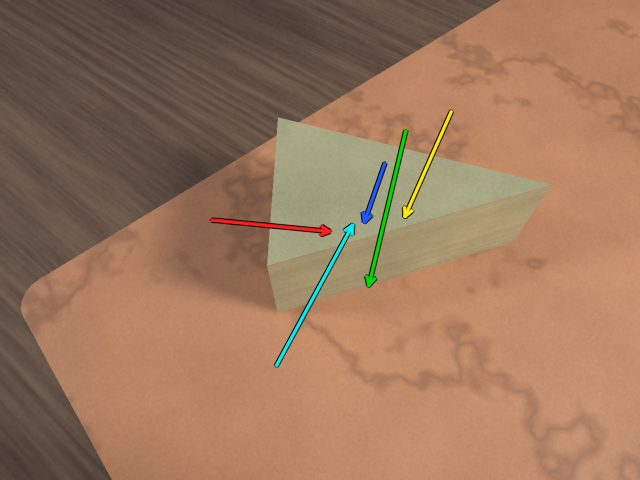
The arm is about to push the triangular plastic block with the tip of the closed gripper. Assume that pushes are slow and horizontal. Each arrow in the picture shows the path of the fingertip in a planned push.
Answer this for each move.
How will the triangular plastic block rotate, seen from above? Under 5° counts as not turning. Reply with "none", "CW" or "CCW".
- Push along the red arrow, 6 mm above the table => none
